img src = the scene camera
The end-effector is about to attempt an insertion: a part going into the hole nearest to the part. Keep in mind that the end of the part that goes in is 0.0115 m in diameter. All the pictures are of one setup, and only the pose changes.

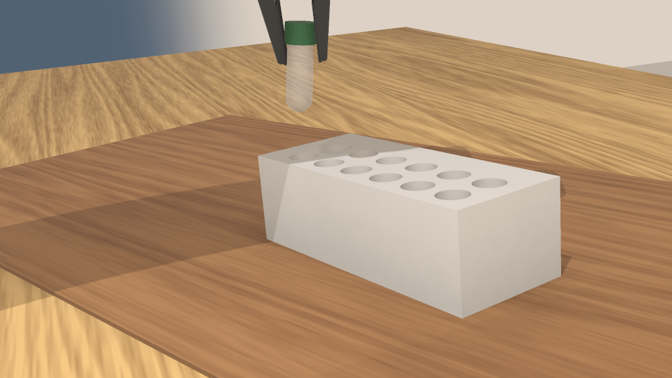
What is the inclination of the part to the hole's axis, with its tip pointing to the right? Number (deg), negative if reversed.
-6
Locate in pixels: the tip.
(299, 111)

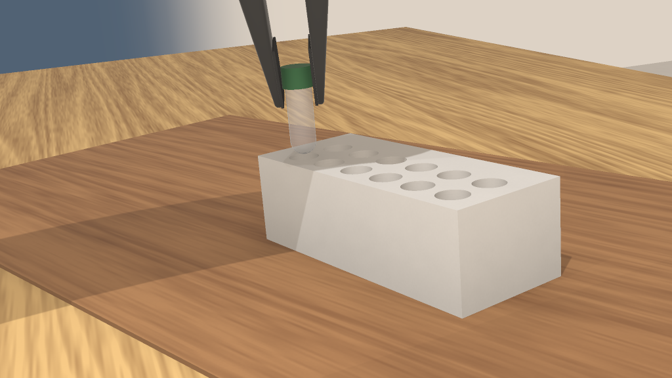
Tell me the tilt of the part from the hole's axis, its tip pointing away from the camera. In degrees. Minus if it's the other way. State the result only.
0
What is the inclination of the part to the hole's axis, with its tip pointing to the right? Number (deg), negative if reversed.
0
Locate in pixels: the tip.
(304, 153)

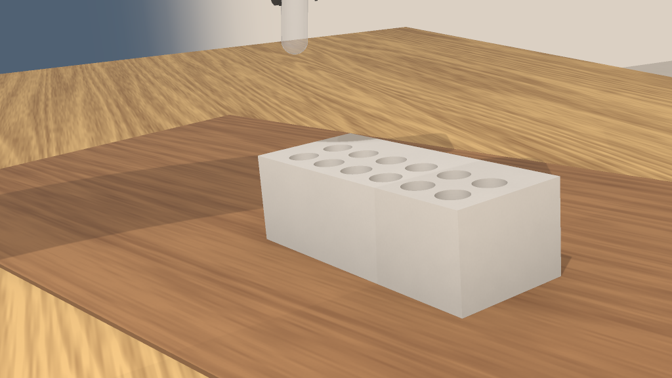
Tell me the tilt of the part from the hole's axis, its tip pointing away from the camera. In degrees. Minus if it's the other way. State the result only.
4
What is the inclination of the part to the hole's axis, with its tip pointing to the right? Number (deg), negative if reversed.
-5
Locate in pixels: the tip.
(294, 53)

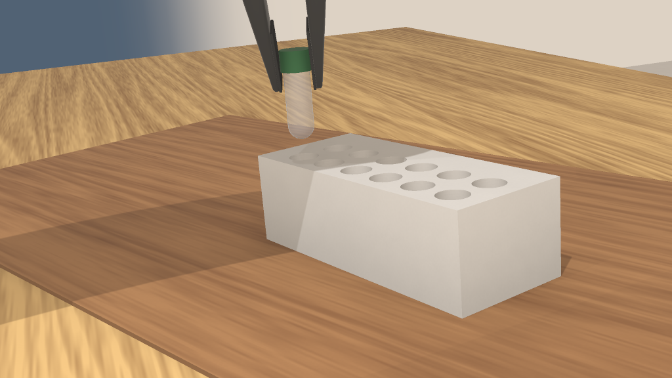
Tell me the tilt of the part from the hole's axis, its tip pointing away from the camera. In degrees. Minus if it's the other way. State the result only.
0
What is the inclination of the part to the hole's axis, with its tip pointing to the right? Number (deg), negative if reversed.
0
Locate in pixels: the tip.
(302, 138)

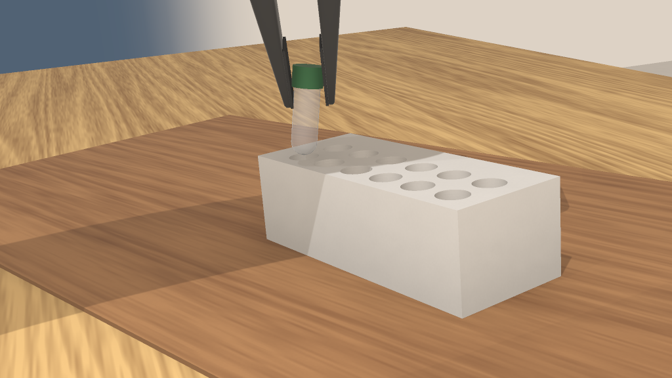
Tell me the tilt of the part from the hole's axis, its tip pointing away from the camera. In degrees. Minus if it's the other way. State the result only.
-2
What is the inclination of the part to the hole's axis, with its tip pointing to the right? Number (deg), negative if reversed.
-8
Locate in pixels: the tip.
(303, 154)

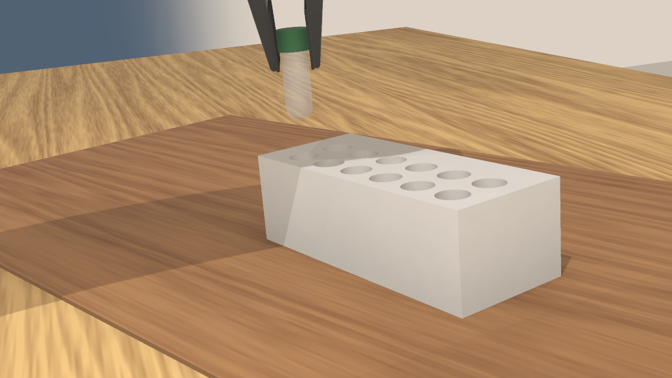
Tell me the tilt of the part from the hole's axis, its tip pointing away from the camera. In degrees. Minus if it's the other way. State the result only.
0
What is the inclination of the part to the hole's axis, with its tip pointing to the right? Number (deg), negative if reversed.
0
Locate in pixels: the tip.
(300, 118)

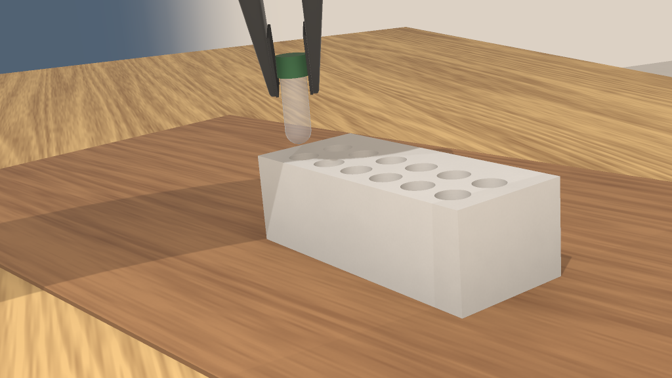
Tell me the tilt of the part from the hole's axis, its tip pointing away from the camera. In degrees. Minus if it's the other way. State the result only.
0
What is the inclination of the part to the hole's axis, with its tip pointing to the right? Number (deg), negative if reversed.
0
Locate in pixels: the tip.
(299, 143)

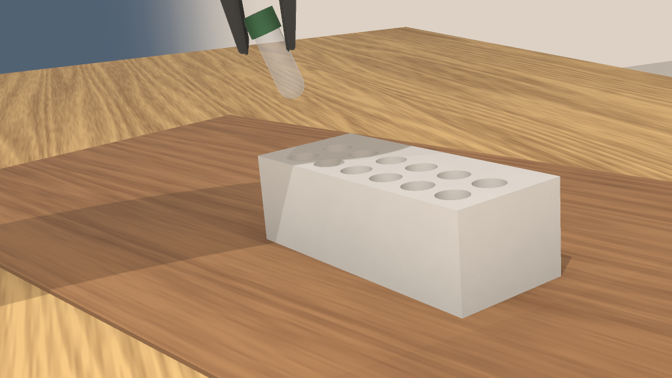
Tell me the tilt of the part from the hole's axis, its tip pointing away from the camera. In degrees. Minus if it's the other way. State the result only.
-2
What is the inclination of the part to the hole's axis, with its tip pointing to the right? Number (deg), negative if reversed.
20
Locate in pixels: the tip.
(296, 97)
